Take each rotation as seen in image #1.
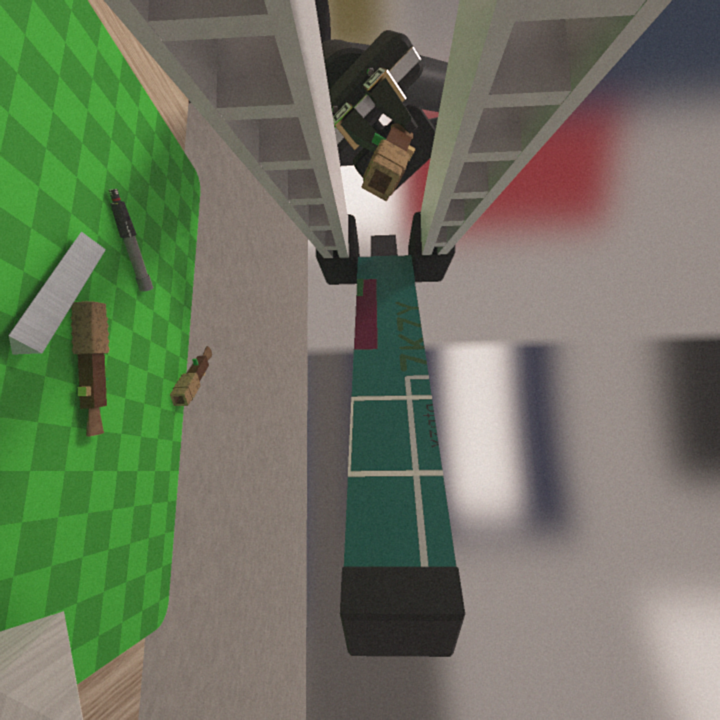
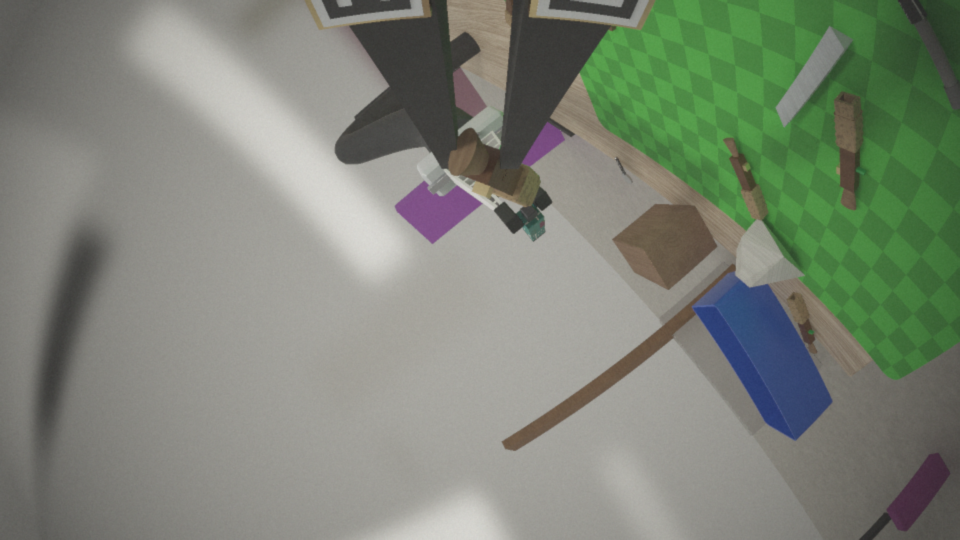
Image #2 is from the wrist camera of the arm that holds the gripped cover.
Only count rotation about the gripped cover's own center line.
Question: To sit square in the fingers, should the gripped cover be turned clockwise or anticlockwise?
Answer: clockwise
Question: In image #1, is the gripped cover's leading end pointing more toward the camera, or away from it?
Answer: toward
